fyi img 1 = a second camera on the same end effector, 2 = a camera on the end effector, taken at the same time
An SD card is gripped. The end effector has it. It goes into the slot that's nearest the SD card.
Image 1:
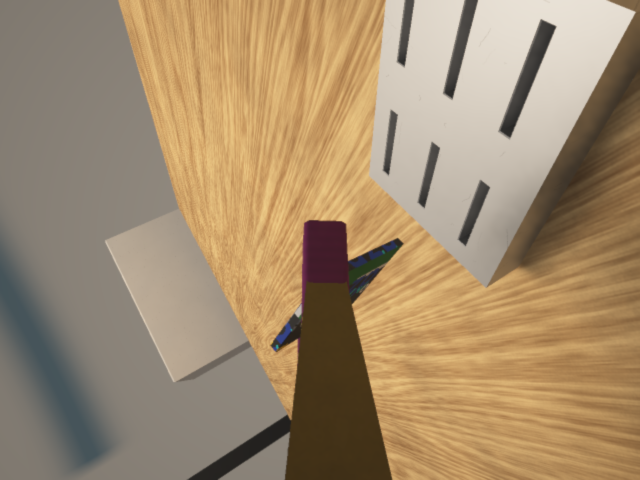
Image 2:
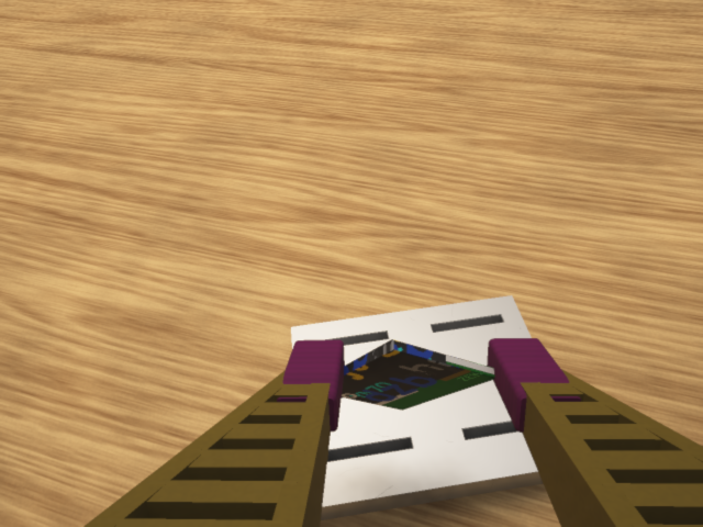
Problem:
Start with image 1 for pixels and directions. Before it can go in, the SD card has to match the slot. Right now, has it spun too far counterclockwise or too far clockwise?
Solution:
clockwise

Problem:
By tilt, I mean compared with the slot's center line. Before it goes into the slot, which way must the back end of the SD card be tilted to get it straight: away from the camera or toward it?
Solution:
The back end must be tilted 34° away from the camera.

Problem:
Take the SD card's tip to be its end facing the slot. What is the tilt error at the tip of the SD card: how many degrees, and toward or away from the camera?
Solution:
34° away from the camera

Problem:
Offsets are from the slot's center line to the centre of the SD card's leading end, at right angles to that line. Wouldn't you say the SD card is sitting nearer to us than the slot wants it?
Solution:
No

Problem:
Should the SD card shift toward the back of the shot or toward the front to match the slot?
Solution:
Toward the front
